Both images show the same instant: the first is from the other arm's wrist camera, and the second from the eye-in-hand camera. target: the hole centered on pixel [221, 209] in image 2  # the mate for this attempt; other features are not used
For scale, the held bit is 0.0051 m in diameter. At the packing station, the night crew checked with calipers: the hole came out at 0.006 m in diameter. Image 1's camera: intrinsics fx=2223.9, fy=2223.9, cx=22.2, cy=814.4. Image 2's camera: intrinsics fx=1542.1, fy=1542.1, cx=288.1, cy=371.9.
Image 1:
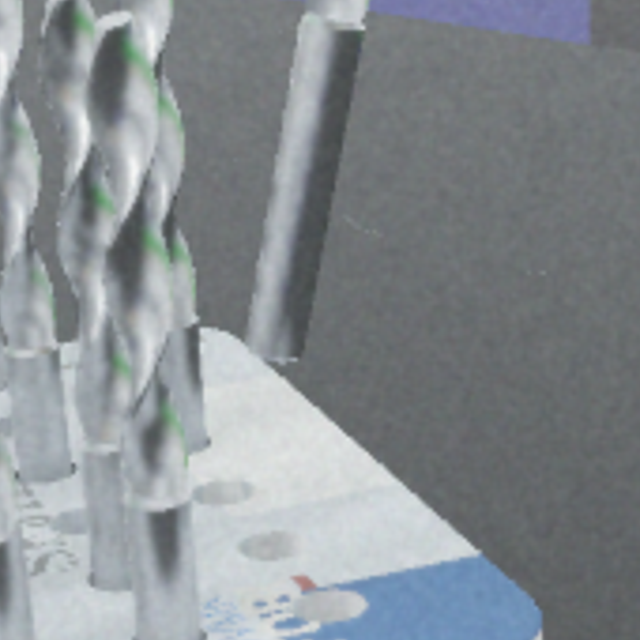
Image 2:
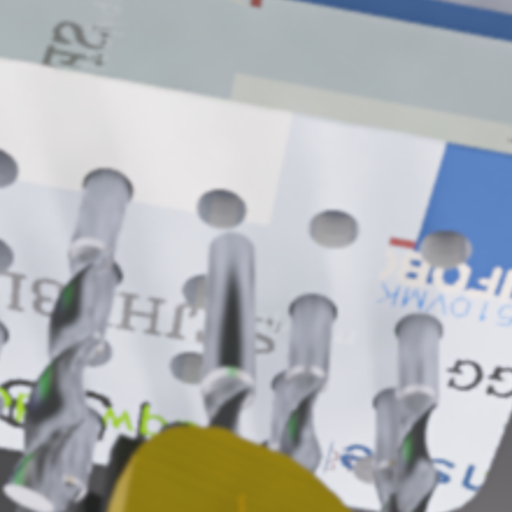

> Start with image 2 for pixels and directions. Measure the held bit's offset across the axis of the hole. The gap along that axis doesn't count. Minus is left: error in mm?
2 mm

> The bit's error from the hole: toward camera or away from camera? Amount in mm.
Toward camera, 5 mm.

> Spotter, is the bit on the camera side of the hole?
Yes

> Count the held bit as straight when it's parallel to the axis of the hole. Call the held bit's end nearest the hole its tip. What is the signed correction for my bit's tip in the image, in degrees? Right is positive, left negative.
3°

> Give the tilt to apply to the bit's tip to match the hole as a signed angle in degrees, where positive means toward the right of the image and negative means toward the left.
+3°

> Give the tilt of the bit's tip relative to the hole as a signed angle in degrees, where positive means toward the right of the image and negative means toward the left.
-3°

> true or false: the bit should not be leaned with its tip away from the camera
true

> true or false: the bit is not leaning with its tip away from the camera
false
